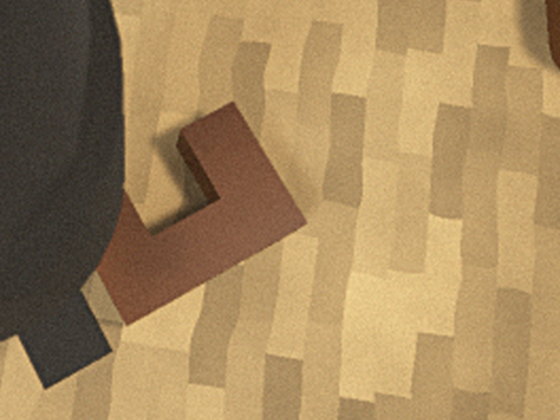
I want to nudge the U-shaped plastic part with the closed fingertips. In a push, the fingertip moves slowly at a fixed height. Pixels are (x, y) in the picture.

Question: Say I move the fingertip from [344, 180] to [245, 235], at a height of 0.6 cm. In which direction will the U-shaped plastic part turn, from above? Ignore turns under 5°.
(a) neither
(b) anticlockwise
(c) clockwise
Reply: c
